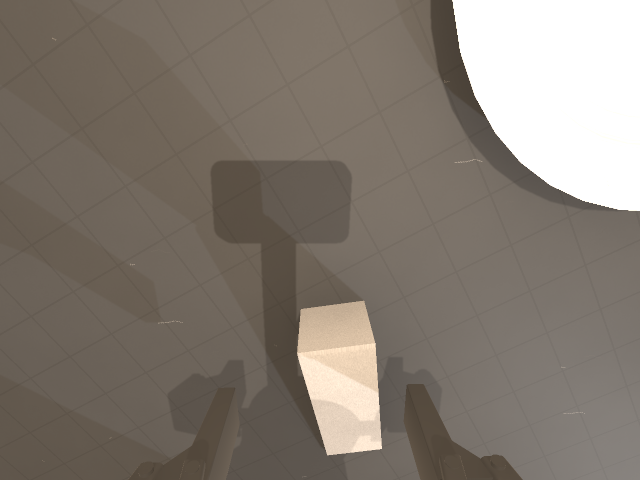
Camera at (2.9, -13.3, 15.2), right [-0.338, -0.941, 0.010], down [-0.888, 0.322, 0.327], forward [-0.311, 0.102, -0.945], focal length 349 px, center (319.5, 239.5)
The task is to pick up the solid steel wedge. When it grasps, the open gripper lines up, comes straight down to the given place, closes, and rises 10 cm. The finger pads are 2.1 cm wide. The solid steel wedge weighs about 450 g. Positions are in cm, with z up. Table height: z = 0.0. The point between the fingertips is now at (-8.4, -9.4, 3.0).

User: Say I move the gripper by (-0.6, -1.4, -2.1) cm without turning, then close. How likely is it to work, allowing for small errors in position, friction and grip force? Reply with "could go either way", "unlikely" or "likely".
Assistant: likely

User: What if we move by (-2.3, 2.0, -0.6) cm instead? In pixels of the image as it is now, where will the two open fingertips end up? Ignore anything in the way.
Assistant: (221, 445) and (374, 442)

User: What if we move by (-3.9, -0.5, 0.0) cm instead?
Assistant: (281, 465) and (436, 462)

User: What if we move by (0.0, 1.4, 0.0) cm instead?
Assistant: (209, 415) and (375, 412)

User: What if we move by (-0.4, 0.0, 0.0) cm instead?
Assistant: (241, 413) and (407, 410)

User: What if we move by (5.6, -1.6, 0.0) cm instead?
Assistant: (216, 289) and (407, 285)
